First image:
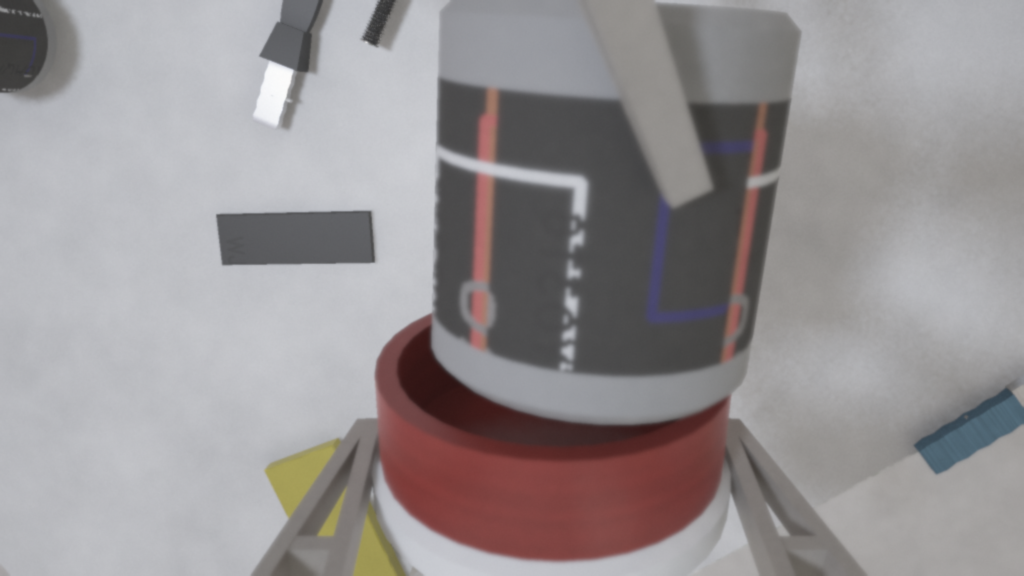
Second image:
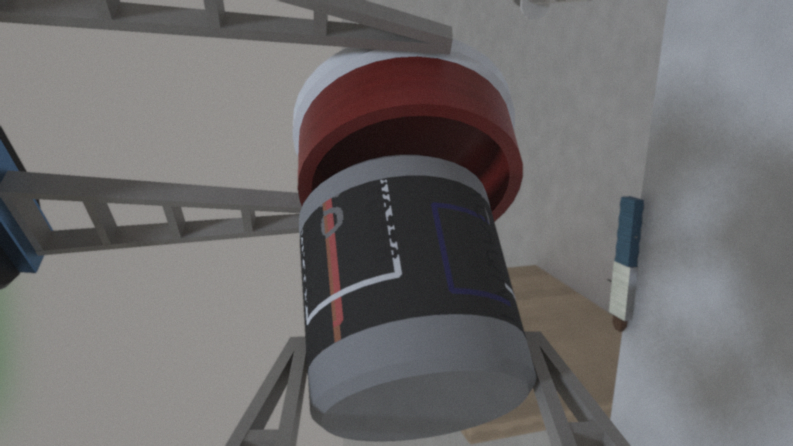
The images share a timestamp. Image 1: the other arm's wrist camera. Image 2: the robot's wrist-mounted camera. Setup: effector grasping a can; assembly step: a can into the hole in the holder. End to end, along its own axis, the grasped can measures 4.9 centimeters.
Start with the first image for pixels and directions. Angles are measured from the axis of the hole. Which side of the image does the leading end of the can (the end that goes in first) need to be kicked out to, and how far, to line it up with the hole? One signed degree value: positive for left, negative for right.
-3°
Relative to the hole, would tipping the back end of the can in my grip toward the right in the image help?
No
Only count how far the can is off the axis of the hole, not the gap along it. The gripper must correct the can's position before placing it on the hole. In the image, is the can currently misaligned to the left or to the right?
To the right
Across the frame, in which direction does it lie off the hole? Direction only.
right
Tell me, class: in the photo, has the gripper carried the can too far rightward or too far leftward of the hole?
It has carried it too far rightward.
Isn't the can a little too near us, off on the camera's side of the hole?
Yes
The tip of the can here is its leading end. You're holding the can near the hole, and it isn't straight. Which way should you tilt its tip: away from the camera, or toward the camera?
away
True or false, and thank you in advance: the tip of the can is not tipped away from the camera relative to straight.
True
